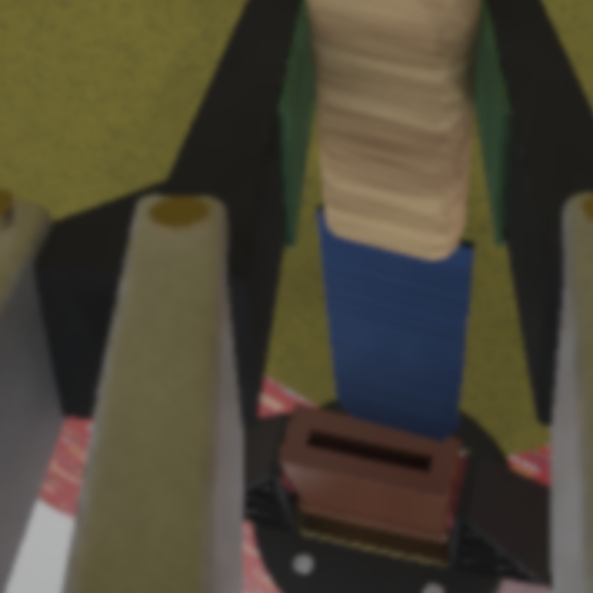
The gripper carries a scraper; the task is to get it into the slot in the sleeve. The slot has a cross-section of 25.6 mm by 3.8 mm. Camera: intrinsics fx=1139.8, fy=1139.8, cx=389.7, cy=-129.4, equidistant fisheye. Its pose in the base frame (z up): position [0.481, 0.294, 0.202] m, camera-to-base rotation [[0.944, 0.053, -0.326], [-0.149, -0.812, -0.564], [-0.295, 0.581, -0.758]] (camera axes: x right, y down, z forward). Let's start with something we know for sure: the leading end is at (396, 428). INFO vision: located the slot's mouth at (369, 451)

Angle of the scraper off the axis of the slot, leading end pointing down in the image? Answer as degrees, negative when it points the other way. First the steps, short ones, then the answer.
Leading end at (396, 428)
50 mm back along its center line: (395, 300)
If it were straight, that would be at (385, 348)
The difference has a component of 49.3 px up in the image
At about 5.93 px/mm, that's 49.3 / 5.93 = 8.3 mm
Its tail end leans asin(8.3 / 50) = 10° that way, so its leading end points down in the image
Answer: 10

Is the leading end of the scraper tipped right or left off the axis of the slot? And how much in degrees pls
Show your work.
Leading end at (396, 428)
50 mm back along its center line: (395, 300)
If it were straight, that would be at (385, 348)
The difference has a component of 9.8 px right
At about 6.46 px/mm, that's 9.8 / 6.46 = 1.5 mm
Its tail end leans asin(1.5 / 50) = 2° that way, so its leading end points left
Answer: 2 deg left

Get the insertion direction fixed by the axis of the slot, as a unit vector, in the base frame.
[-0.17, -0.97, -0.18]

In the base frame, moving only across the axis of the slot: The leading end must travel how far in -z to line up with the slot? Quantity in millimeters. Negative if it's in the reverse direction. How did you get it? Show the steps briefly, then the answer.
Move right ≈ -6.0 mm, along [0.95, -0.11, -0.29]
Move down in the image ≈ 1.5 mm, along [0.26, -0.22, 0.94]
z: -6.0 × -0.29 + 1.5 × 0.94 = 3.1 mm
Answer: -3.1

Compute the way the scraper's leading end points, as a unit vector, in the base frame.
[-0.15, -0.99, -0.01]

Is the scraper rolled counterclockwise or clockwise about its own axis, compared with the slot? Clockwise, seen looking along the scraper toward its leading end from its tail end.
Clockwise

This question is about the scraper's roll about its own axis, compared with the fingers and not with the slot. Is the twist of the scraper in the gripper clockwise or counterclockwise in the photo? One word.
clockwise

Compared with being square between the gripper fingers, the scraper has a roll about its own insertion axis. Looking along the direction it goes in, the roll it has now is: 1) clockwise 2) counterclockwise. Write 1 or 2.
1

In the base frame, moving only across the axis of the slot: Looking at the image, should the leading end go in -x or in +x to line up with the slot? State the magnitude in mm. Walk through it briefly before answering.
Move right ≈ -6.0 mm, along [0.95, -0.11, -0.29]
Move down in the image ≈ 1.5 mm, along [0.26, -0.22, 0.94]
x: -6.0 × 0.95 + 1.5 × 0.26 = -5.3 mm
Answer: 5.3 mm -x

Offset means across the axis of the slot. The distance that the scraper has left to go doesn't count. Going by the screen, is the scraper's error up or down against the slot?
The error is up on the screen.

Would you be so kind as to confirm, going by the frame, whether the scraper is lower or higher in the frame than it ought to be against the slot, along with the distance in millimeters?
Higher, 1.5 mm

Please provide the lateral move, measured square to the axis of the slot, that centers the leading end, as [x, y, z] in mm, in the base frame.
[-5.3, 0.4, 3.1]
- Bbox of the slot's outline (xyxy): [305, 428, 433, 472]
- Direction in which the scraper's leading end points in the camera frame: [0.01, 0.79, 0.61]

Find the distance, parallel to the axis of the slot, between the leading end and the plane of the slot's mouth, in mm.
Unclear when looking along the axis: roughly 0 to 17 mm. A side view would settle it.
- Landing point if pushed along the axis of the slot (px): (399, 444)
